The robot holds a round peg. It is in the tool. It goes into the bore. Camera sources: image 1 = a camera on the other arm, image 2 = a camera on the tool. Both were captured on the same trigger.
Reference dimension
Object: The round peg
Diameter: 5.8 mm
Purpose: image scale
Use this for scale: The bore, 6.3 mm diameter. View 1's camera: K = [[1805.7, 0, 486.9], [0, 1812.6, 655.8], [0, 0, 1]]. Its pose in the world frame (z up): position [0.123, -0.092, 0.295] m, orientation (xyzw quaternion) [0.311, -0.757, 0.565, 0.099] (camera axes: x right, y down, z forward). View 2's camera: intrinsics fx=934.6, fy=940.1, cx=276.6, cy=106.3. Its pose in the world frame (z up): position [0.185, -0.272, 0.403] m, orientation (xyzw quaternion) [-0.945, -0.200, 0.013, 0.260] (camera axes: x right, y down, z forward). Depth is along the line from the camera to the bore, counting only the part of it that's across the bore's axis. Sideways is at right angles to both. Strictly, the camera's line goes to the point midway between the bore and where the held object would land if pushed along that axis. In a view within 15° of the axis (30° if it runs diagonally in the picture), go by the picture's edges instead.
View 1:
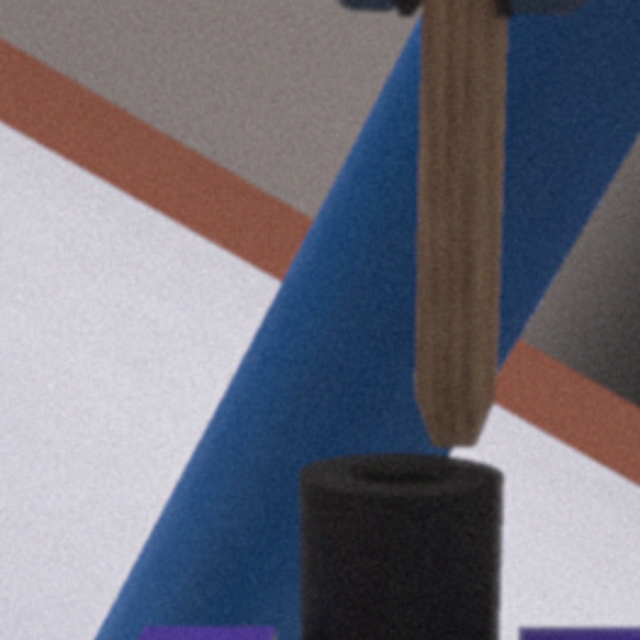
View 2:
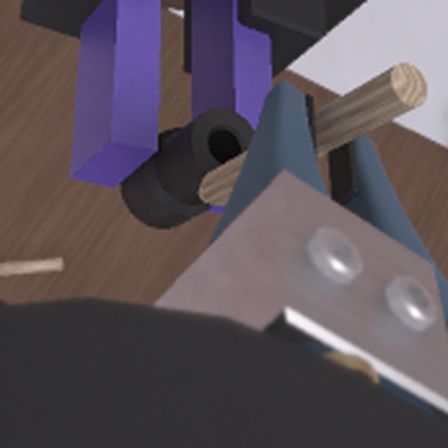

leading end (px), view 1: (454, 444)
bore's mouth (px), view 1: (402, 472)
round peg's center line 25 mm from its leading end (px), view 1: (463, 78)
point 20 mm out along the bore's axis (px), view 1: (405, 161)
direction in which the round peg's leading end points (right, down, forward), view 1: [-0.03, 0.96, 0.29]
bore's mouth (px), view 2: (226, 145)
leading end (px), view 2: (207, 193)
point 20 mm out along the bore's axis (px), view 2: (292, 104)
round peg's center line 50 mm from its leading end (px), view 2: (404, 87)
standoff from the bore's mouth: 0.000 m
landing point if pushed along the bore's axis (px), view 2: (206, 194)
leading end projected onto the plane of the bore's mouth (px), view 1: (454, 446)

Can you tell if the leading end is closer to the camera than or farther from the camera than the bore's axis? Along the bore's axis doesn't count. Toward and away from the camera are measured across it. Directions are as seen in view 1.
farther

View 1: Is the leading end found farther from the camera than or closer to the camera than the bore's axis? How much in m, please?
farther, 0.009 m

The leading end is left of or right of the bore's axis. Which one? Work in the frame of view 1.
right

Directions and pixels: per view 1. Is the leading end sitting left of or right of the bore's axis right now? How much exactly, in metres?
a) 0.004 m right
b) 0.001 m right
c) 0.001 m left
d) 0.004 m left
a

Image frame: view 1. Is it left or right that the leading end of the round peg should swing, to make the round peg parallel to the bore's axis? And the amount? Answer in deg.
0°
